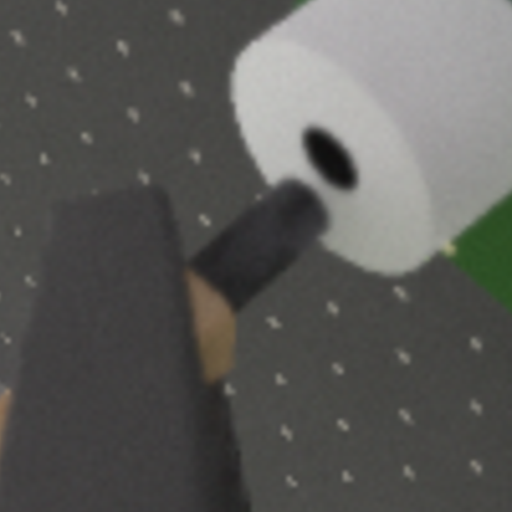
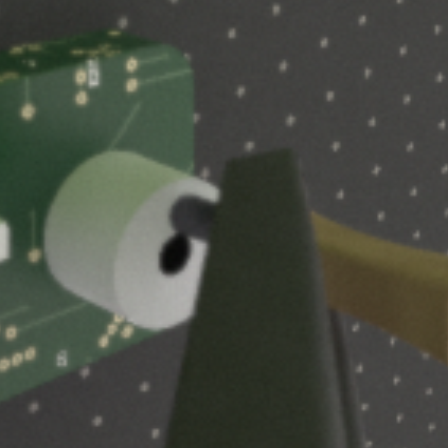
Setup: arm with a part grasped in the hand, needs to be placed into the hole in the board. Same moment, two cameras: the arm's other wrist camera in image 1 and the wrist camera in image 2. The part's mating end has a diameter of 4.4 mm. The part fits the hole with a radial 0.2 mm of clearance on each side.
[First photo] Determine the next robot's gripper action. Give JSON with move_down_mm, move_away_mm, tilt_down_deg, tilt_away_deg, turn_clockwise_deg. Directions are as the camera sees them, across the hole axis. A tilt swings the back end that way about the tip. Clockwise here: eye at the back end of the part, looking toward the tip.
{"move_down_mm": -1.3, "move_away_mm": -4.6, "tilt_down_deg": -3, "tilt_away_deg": -3, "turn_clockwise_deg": 0}
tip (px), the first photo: (306,203)
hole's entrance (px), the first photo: (329,159)
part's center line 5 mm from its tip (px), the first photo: (250,253)
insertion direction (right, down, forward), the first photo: [0.73, -0.56, 0.39]
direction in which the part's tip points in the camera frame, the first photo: [0.71, -0.62, 0.34]
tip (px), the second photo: (184,213)
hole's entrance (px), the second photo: (175,254)
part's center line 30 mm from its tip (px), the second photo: (409,292)
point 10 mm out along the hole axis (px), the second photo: (243,285)
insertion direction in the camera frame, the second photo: [-0.73, -0.29, 0.62]
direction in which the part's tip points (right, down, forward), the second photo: [-0.71, -0.24, 0.67]
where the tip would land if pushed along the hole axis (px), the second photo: (180,211)
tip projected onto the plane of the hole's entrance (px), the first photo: (313,197)
